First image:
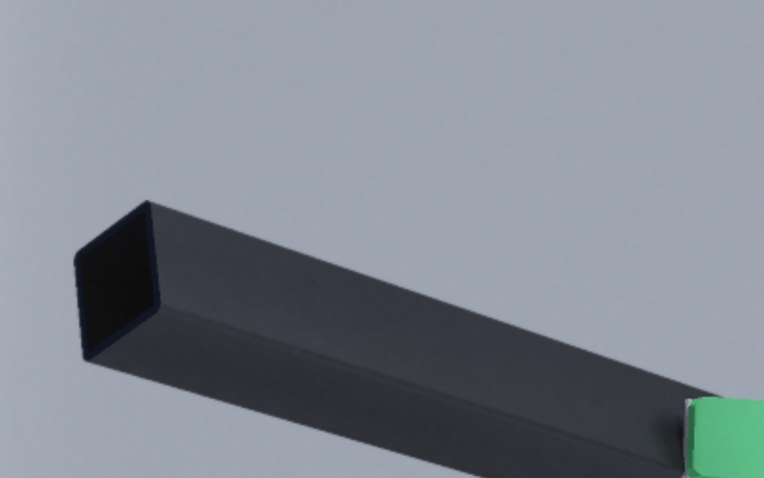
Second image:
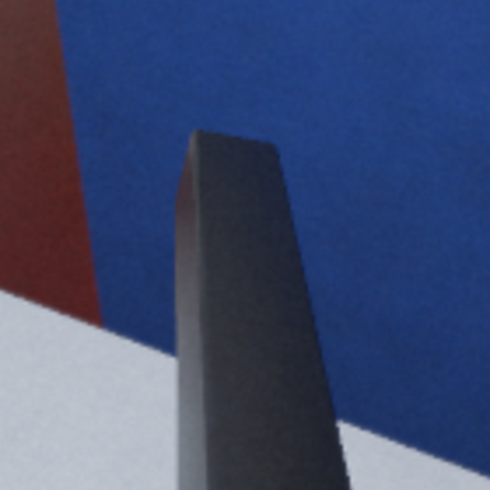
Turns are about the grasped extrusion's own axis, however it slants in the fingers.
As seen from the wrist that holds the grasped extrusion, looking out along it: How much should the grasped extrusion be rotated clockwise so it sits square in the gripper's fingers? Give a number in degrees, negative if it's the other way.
-18
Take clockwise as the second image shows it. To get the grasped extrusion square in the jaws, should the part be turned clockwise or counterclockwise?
Counterclockwise
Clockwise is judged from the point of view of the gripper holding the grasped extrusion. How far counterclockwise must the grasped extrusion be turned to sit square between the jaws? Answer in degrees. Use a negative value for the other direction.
+18
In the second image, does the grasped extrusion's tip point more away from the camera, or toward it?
Away
